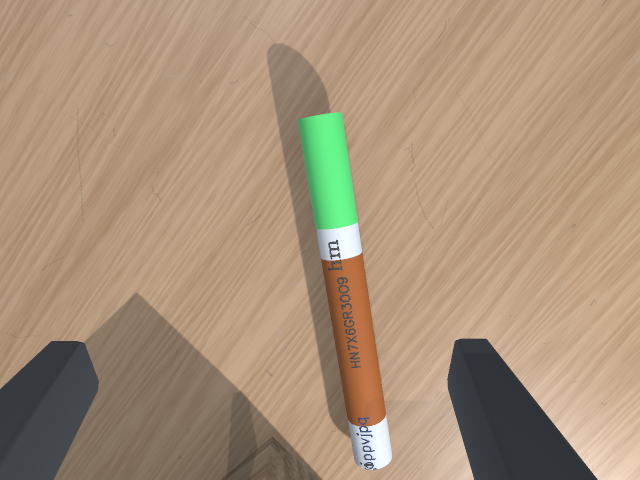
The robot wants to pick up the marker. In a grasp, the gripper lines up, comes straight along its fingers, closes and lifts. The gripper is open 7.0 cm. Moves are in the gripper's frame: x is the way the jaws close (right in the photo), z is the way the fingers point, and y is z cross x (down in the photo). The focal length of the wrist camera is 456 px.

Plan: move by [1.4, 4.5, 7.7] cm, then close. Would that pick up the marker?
Yes
